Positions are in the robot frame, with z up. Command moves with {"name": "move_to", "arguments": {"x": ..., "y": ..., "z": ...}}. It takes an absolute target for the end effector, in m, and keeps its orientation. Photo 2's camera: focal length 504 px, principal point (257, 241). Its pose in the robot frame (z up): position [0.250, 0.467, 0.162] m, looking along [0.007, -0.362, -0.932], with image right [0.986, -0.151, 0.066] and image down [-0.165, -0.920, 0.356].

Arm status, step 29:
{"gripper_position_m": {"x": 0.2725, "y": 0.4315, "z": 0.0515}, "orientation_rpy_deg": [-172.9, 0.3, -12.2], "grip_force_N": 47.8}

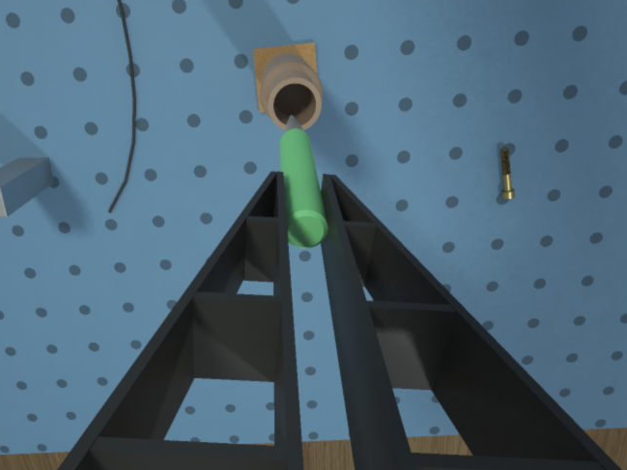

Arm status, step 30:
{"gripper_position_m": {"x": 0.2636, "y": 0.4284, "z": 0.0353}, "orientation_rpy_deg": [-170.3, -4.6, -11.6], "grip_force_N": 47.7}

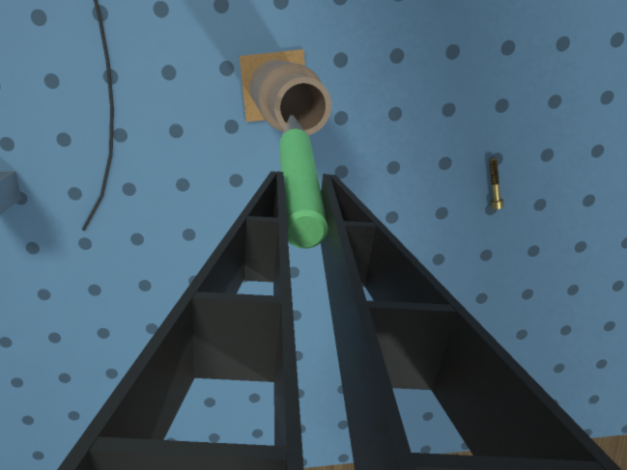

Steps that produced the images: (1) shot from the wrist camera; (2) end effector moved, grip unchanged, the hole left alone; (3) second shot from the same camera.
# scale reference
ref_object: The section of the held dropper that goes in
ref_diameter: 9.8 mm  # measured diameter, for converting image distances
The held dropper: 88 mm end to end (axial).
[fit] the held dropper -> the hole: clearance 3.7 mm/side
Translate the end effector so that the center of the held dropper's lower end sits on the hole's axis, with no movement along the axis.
{"name": "move_to", "arguments": {"x": 0.2685, "y": 0.4313, "z": 0.0353}}

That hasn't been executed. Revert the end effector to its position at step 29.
{"name": "move_to", "arguments": {"x": 0.2725, "y": 0.4315, "z": 0.0515}}

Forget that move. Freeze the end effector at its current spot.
{"name": "move_to", "arguments": {"x": 0.2636, "y": 0.4284, "z": 0.0353}}

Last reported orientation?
[-170.3, -4.6, -11.6]
